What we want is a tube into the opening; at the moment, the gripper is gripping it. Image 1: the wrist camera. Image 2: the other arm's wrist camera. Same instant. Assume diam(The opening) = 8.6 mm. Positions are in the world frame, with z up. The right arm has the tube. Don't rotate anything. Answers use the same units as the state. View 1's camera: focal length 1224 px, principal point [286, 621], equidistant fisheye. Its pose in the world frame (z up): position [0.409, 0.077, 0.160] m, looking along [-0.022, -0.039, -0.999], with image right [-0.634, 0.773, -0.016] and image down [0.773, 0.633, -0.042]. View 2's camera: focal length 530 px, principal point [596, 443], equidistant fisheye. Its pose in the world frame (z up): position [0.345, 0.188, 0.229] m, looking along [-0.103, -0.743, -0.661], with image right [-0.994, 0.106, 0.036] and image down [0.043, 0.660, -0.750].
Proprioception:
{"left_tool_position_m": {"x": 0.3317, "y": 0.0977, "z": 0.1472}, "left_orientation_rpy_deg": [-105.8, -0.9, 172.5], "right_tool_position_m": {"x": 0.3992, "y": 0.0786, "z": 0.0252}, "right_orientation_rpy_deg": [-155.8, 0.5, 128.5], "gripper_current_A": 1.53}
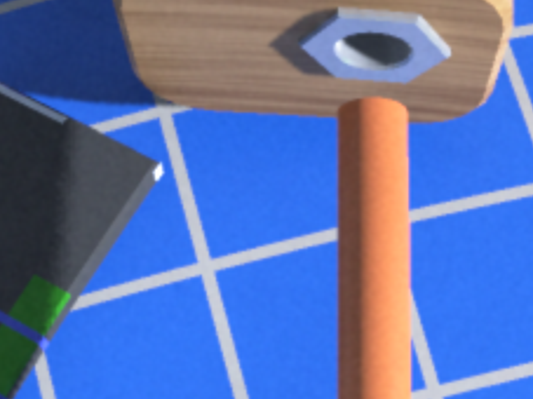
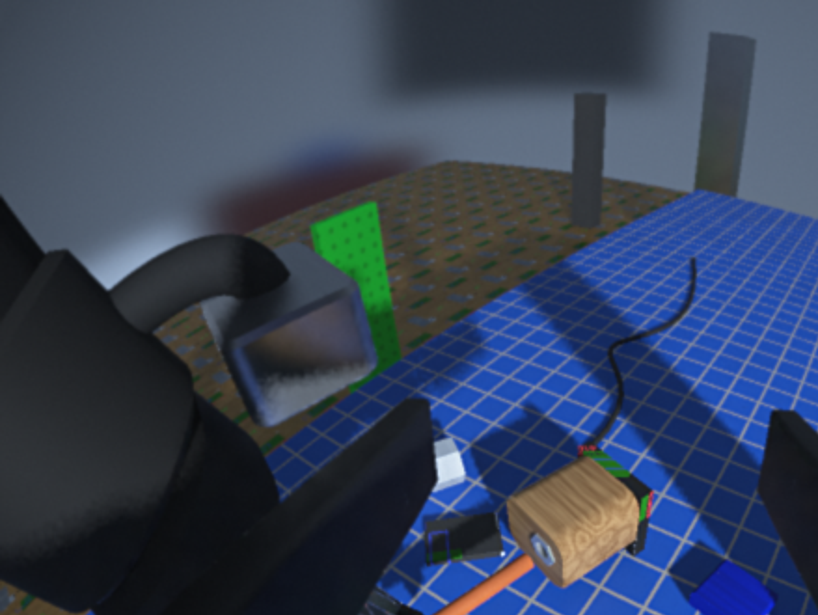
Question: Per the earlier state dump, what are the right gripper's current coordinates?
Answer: {"x": 0.3992, "y": 0.0786, "z": 0.0252}
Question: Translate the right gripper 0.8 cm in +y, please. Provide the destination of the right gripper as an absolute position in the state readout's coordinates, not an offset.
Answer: {"x": 0.3992, "y": 0.0866, "z": 0.0252}
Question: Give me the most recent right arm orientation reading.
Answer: [-155.8, 0.5, 128.5]
